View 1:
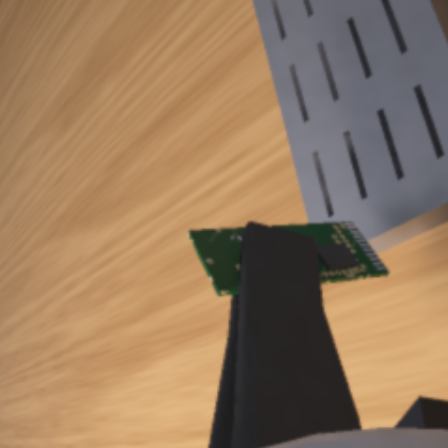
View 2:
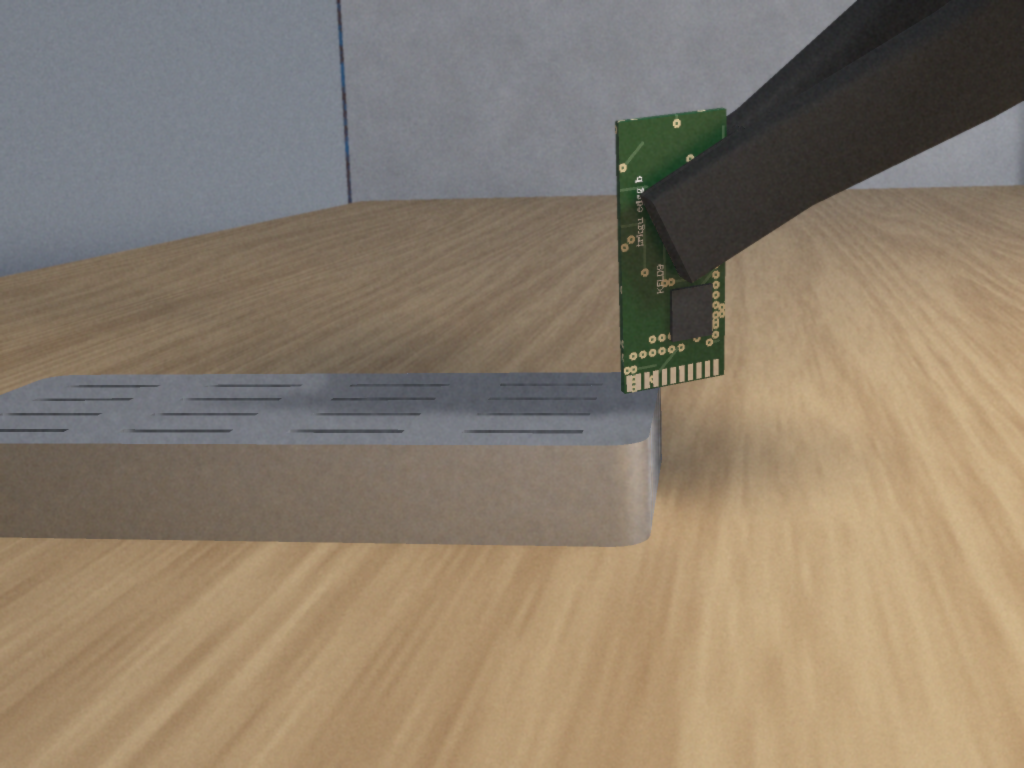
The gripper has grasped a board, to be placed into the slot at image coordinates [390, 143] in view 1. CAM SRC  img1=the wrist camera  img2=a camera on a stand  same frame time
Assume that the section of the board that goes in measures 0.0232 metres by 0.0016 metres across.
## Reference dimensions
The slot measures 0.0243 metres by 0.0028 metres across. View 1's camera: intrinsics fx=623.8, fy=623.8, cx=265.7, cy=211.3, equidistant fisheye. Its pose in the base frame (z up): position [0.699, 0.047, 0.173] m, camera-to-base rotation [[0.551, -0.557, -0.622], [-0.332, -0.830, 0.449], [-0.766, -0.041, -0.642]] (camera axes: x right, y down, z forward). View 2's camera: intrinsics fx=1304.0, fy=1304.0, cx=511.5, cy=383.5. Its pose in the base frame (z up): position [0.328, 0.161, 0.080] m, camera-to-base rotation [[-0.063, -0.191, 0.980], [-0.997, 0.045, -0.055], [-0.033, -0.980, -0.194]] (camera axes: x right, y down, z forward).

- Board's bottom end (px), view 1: x=369, y=247
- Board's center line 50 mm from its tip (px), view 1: x=223, y=260
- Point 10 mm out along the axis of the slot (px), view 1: x=369, y=139
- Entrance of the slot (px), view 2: x=542, y=398
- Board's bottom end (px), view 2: x=673, y=383
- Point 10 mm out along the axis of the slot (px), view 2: x=541, y=354
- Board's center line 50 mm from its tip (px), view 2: x=671, y=145
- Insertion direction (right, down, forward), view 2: [0.03, 0.98, 0.19]
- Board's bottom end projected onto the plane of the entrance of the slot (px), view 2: x=673, y=412
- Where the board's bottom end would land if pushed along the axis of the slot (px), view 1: x=382, y=247
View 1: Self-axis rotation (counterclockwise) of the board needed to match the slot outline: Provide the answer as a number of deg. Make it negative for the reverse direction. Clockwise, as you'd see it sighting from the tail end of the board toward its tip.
-28
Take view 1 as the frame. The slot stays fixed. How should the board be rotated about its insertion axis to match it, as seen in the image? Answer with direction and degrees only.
clockwise 28 degrees
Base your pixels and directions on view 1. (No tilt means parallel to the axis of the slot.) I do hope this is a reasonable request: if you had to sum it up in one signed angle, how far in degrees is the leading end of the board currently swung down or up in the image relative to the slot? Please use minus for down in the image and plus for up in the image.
+5°
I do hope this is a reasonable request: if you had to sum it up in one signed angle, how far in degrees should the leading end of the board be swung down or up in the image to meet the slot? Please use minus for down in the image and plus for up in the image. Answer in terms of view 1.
-5°
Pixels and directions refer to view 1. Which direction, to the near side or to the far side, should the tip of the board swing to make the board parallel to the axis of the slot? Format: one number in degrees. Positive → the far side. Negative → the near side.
9
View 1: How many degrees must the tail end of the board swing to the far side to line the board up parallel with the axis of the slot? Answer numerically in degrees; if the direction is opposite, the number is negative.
-9
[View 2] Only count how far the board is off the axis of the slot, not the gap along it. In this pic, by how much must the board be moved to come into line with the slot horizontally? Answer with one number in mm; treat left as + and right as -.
+28 mm
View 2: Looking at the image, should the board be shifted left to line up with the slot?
Yes
